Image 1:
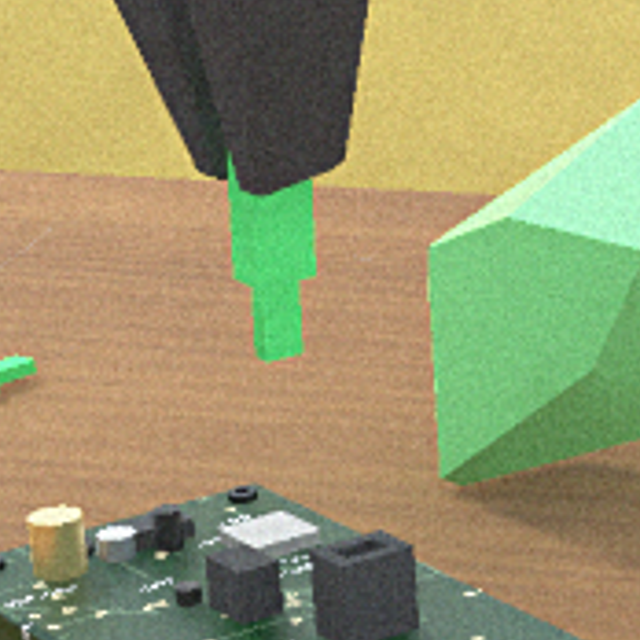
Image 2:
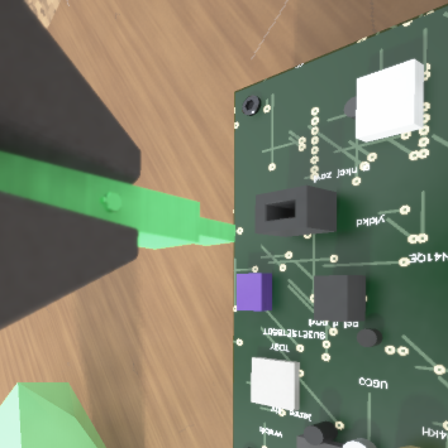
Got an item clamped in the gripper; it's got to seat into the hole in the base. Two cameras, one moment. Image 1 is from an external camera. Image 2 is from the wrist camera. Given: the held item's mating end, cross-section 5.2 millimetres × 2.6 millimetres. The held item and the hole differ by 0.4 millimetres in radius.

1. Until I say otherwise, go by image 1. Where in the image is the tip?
[279, 355]
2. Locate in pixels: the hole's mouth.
[361, 548]
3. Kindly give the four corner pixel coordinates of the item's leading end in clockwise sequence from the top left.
[255, 357], [291, 348], [303, 353], [266, 363]
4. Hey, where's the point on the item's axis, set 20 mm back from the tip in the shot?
[270, 198]
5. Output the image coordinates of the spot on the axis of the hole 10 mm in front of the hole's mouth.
[355, 472]
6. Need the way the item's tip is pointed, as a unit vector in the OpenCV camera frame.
[-0.01, 0.94, 0.35]
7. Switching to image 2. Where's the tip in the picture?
[221, 235]
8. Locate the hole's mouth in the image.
[279, 210]
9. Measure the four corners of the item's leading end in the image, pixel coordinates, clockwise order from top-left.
[207, 230], [236, 225], [235, 242], [206, 245]
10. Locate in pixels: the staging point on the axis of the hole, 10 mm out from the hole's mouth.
[248, 205]
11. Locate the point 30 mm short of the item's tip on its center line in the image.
[60, 203]
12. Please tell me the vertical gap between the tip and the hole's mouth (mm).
25 mm
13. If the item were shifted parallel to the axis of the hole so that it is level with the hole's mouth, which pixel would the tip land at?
[306, 244]
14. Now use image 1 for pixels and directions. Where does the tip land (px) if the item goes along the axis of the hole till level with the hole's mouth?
[295, 544]
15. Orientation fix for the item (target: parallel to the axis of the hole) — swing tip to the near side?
yes
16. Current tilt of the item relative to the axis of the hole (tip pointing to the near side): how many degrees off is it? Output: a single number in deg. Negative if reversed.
-3.1
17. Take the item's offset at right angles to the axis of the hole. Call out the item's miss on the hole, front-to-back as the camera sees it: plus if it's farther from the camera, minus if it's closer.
+4 mm
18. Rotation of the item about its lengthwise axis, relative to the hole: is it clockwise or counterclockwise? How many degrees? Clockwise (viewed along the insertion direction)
counterclockwise, 1.5°
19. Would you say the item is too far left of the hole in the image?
Yes
